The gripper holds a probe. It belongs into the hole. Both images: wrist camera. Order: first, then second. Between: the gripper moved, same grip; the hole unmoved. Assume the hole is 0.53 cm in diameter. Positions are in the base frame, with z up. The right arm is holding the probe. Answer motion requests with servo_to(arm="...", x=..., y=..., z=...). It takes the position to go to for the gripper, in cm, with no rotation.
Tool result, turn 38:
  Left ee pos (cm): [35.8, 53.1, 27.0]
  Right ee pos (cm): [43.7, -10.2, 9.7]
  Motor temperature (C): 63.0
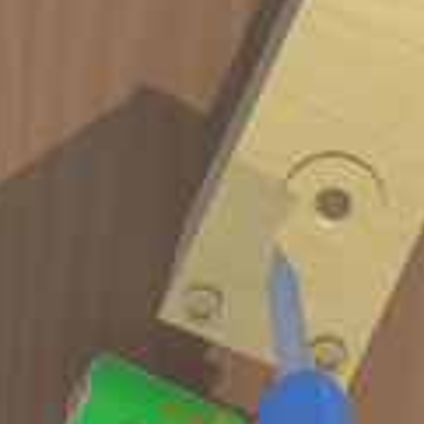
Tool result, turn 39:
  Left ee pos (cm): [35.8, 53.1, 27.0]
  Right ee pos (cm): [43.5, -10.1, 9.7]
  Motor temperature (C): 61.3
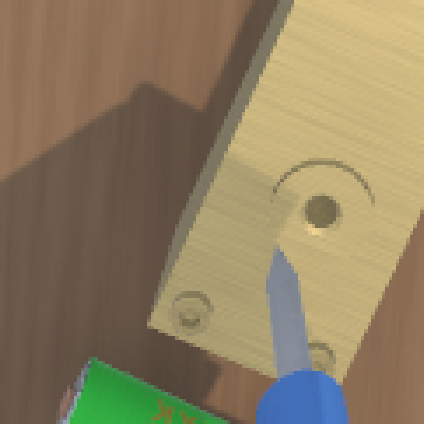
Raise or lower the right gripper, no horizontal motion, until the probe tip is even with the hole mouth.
servo_to(arm="right", x=43.5, y=-10.1, z=9.2)

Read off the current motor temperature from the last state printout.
61.3 C

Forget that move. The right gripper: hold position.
servo_to(arm="right", x=43.5, y=-10.1, z=9.7)

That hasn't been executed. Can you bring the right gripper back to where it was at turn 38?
servo_to(arm="right", x=43.7, y=-10.2, z=9.7)
